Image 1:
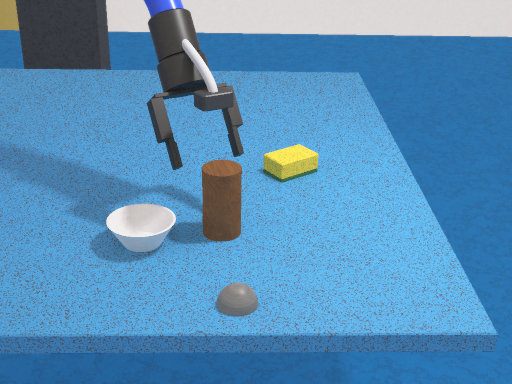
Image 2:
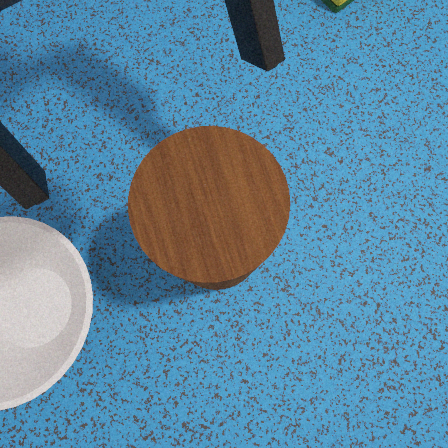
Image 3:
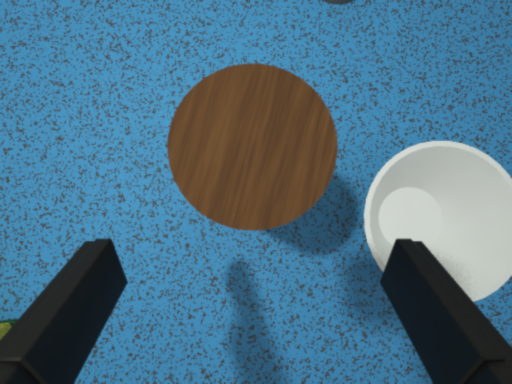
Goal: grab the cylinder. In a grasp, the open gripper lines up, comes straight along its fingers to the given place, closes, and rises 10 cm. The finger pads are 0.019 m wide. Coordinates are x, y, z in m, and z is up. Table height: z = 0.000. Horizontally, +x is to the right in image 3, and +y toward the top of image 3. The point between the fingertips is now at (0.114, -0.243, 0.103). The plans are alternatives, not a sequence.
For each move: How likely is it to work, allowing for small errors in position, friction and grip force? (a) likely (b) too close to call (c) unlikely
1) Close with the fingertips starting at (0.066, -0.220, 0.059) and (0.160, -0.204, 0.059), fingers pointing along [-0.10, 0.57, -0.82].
a
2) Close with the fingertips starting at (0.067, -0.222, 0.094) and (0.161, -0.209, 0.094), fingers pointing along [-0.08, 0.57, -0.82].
a
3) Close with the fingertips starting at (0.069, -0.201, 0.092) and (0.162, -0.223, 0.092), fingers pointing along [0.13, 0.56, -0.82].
a
